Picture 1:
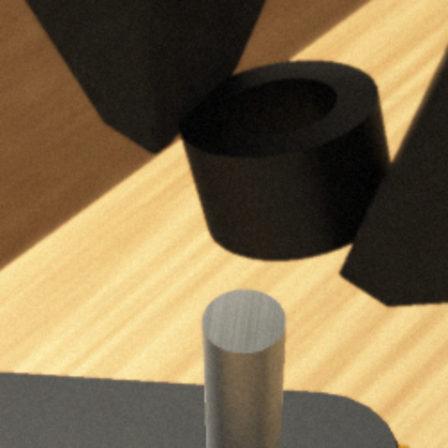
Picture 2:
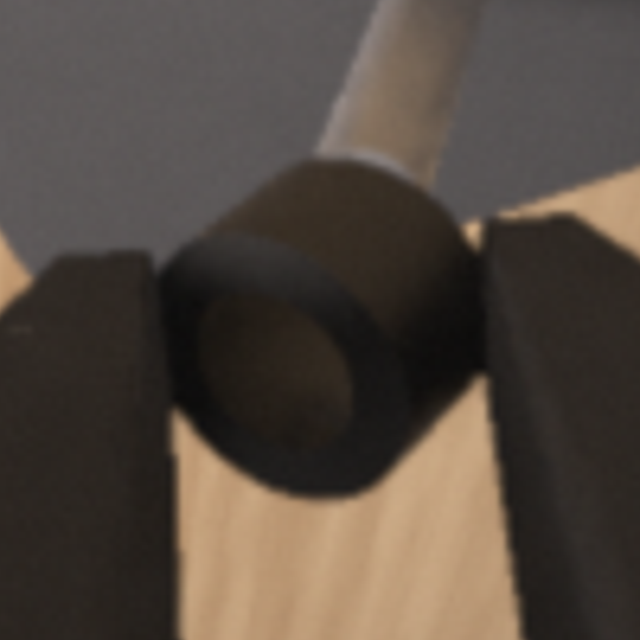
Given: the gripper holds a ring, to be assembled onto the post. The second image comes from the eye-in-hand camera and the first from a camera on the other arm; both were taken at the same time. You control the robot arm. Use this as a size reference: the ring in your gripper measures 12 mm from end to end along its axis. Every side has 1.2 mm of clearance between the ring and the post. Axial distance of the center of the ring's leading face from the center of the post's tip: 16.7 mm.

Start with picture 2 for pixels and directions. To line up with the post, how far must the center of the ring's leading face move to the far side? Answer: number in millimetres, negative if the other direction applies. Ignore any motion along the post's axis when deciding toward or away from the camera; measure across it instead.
6
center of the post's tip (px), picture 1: [244, 320]
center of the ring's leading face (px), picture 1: [302, 207]
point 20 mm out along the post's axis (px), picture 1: [244, 196]
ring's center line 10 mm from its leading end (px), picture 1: [283, 124]
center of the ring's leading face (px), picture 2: [369, 286]
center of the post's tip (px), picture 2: [362, 200]
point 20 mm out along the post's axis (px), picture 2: [301, 360]
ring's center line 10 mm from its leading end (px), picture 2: [290, 356]
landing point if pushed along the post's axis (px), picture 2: [414, 154]
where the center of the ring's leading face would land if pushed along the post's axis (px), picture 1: [297, 308]

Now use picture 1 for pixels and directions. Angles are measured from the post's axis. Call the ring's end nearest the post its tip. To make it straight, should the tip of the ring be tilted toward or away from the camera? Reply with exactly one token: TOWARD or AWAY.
AWAY

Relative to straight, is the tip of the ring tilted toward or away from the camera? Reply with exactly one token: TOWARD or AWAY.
TOWARD

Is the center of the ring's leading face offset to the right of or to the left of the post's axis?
right

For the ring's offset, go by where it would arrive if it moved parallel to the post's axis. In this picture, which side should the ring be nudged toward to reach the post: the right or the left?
It should be nudged toward the left.
